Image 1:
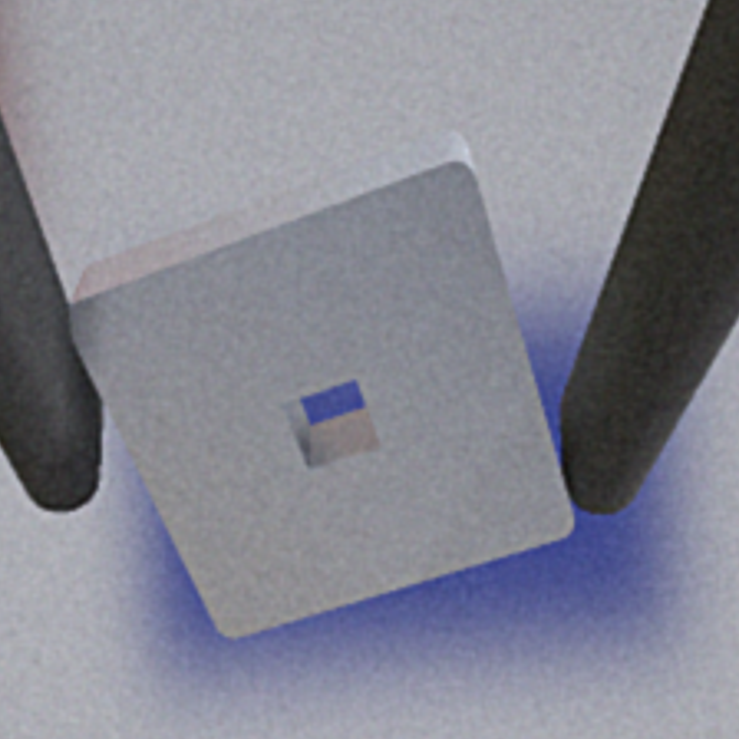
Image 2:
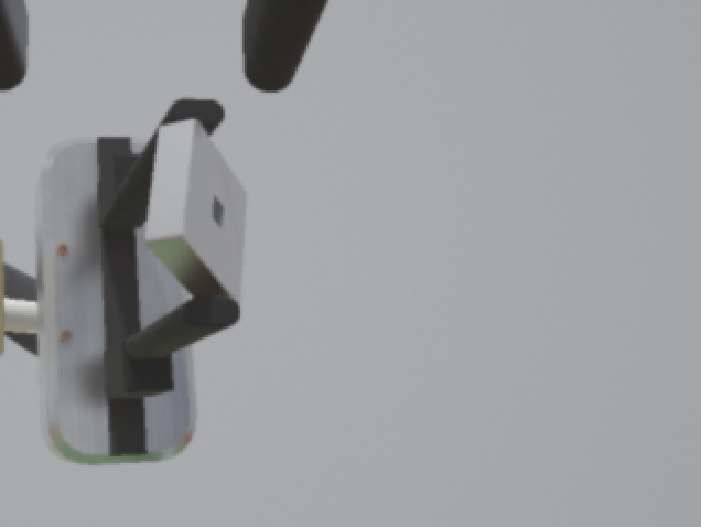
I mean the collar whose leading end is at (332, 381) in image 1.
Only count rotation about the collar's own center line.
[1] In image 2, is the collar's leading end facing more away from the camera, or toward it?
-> toward

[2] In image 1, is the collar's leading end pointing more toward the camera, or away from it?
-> away

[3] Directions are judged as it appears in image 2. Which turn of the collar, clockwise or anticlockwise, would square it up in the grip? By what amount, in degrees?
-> anticlockwise, 20°
